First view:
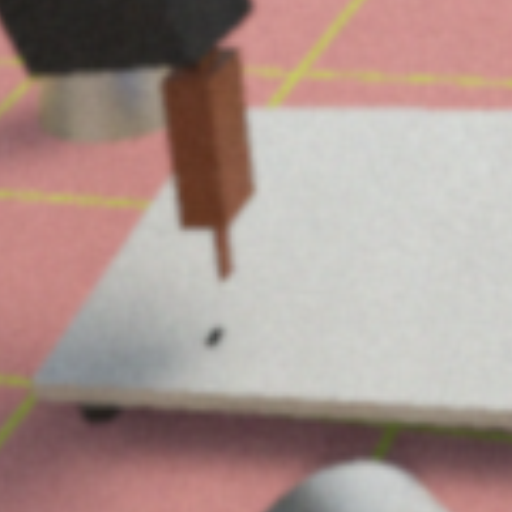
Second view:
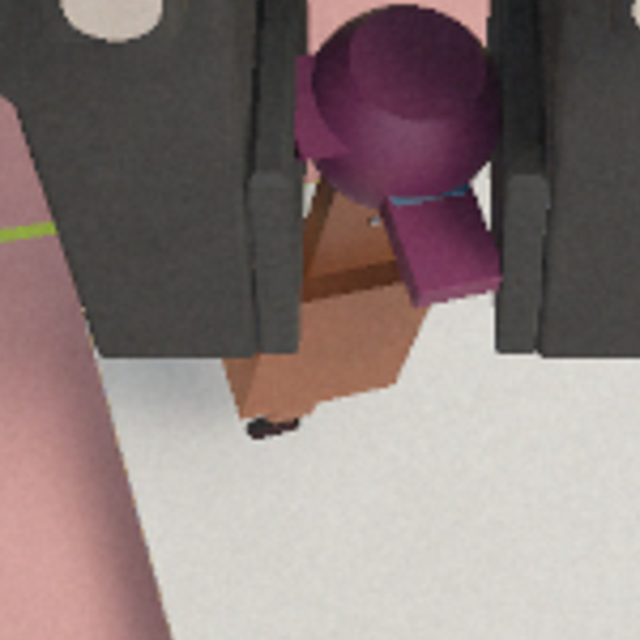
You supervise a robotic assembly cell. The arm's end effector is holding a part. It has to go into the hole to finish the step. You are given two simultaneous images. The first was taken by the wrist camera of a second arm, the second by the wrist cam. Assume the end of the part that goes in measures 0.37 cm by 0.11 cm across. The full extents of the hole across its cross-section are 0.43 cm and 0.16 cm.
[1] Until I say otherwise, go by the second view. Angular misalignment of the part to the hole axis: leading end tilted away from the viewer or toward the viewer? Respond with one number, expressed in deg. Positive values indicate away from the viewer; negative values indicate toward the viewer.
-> -2

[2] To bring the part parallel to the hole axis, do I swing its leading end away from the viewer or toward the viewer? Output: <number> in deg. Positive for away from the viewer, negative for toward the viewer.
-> 2

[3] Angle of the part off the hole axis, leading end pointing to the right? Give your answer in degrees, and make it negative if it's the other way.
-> -6

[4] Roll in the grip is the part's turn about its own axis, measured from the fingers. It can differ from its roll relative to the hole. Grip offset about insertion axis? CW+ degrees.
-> -18°

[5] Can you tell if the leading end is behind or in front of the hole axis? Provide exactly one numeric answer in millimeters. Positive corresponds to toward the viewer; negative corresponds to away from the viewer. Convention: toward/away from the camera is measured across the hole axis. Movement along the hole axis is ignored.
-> 2.6

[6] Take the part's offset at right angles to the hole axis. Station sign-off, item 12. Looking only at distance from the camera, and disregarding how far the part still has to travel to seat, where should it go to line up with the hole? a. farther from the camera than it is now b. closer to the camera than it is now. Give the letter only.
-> a
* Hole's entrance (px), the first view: [214, 337]
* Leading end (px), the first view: [226, 274]
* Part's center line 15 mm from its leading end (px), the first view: [211, 151]
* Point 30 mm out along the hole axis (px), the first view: [173, 104]
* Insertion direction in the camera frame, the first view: [0.11, 0.76, 0.64]
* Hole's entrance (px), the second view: [273, 424]
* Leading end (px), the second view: [289, 413]
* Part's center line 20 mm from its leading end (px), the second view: [335, 288]
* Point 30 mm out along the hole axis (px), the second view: [292, 248]
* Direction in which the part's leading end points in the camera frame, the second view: [-0.21, 0.50, 0.84]
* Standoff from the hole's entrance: 8.7 mm
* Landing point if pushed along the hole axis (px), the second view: [284, 457]
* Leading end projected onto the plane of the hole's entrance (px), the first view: [236, 337]

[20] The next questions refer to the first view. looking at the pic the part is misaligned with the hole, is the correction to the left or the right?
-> to the left
